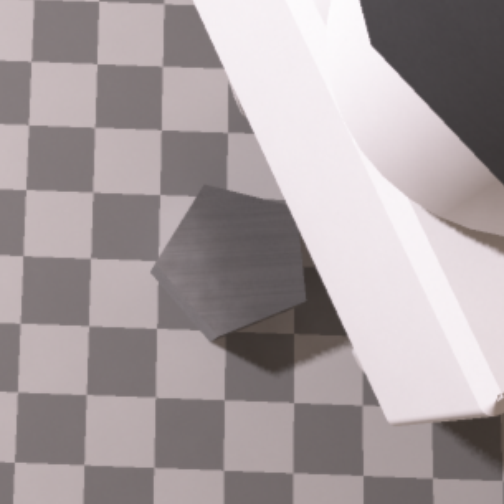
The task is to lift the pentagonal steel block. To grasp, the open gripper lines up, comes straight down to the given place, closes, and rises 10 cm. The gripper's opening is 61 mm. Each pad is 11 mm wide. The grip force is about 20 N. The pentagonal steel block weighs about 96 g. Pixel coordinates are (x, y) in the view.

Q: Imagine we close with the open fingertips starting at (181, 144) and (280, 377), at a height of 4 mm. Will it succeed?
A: Yes
